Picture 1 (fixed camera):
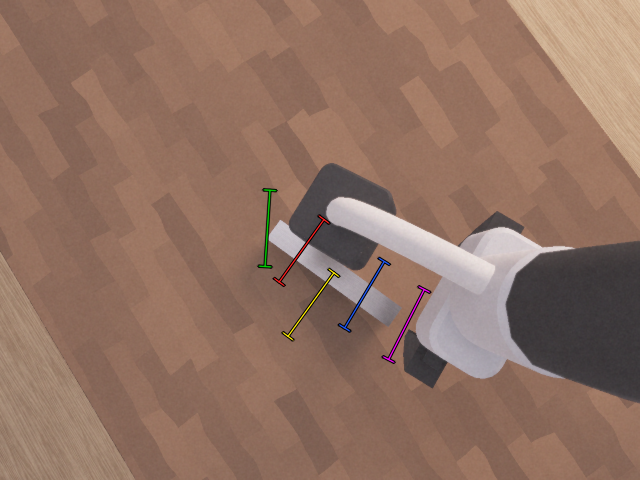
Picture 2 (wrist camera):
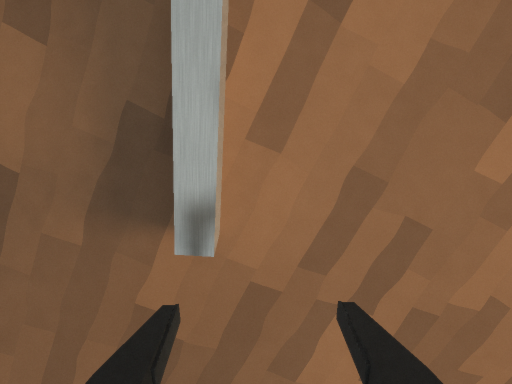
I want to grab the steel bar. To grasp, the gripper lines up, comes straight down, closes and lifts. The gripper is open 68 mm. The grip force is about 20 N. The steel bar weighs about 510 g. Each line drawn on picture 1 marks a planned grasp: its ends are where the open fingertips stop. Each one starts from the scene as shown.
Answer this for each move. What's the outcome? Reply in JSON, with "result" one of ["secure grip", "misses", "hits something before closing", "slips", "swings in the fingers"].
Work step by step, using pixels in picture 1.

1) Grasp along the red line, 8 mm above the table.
Open fingertips: [279, 281] and [323, 219]
Way in: clear.
The fingers overlap it by 19 mm from their tips.
Width at the pads: 19 mm
Once gripped, the pads press on it head-on.
Weight: about 510 g
Center of mass: [333, 273], 34 mm horizontally from the middle of where it's gripped
The pads can hold that.
Answer: {"result": "secure grip"}

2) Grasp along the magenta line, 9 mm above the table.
Open fingertips: [388, 359] and [424, 289]
Way in: clear.
Between the pads: nothing. They close 9 mm to the side of it.
Answer: {"result": "misses"}

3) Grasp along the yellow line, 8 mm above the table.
Open fingertips: [287, 336] and [333, 272]
Way in: a finger hits the steel bar at [339, 274].
Answer: {"result": "hits something before closing"}
